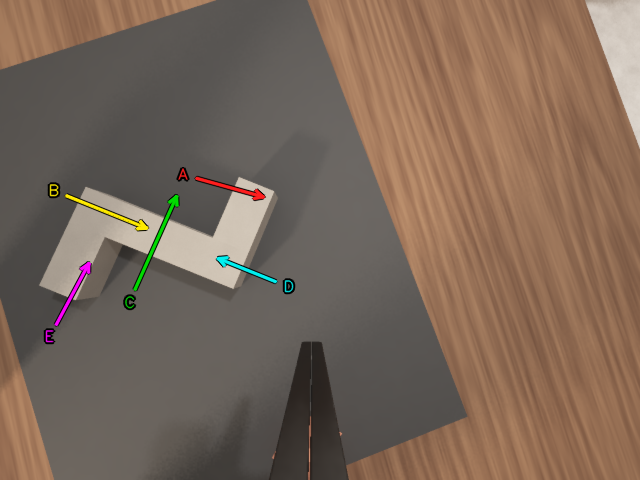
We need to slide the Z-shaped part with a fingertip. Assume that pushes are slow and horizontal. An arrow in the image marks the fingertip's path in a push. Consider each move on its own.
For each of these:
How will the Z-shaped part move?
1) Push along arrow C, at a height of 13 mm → It slides, and turns clockwise by about 15° (seen from above).
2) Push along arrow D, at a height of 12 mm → It slides along with almost no turn.
